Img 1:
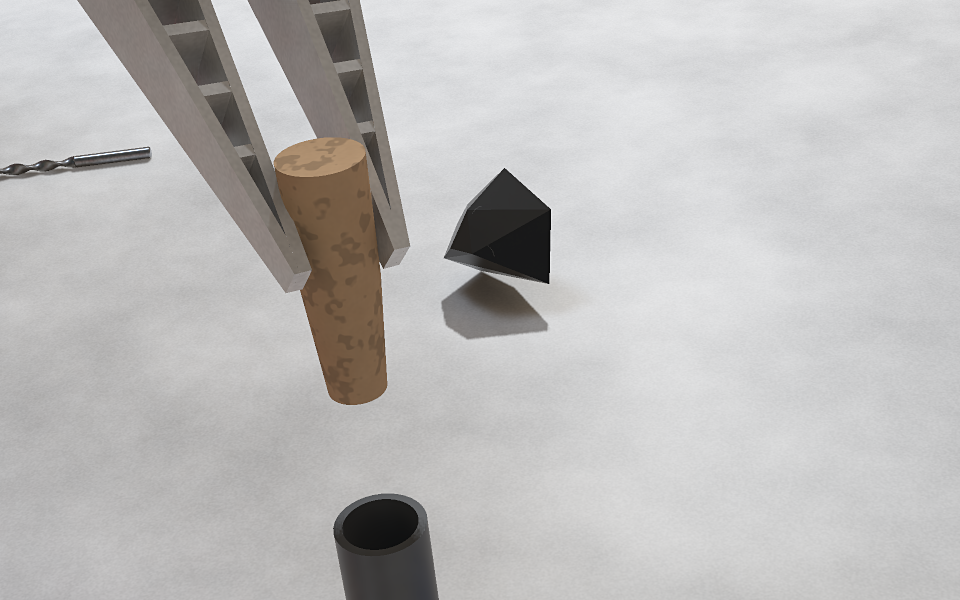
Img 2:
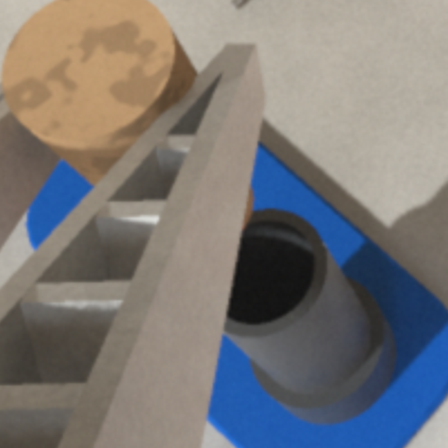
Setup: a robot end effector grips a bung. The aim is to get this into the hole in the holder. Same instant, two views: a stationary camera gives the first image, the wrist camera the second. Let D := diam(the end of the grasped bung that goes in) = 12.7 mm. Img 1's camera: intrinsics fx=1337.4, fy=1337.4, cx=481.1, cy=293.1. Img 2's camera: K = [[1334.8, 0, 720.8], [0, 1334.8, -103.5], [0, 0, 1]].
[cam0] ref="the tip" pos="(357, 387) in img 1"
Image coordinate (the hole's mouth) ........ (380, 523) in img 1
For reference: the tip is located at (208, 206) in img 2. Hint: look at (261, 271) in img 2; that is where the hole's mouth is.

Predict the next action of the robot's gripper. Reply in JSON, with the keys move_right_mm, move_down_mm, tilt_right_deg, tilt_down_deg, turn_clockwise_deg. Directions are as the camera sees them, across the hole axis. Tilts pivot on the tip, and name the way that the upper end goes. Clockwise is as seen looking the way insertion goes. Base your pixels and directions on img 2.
{"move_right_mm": 0.0, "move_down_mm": 0.0, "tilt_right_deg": 0, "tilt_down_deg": 0, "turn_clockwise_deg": 0}
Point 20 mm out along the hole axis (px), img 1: (364, 430)
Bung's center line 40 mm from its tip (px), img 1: (320, 163)
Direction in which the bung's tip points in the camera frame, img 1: [0.09, 0.86, 0.51]
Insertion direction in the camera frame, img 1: [0.09, 0.86, 0.51]
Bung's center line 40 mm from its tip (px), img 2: (92, 66)
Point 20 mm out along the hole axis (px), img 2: (225, 228)
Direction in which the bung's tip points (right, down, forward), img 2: [-0.09, 0.49, 0.87]
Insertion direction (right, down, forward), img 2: [-0.09, 0.49, 0.87]
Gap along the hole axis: 0.0286 m
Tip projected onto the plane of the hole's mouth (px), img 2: (261, 271)
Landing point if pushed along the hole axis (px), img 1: (380, 523)
